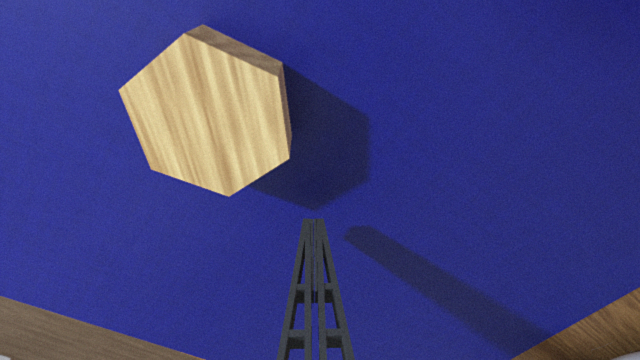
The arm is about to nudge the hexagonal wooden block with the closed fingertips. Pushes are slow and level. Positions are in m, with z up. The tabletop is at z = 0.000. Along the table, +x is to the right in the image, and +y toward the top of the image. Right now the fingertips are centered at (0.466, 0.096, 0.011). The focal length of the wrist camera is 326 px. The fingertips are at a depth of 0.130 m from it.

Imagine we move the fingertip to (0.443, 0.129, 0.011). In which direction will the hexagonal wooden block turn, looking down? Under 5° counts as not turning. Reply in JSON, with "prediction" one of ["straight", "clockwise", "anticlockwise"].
{"prediction": "straight"}

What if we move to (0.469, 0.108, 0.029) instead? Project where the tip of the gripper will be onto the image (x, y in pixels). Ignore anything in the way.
(321, 230)

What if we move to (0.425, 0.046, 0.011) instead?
(227, 306)
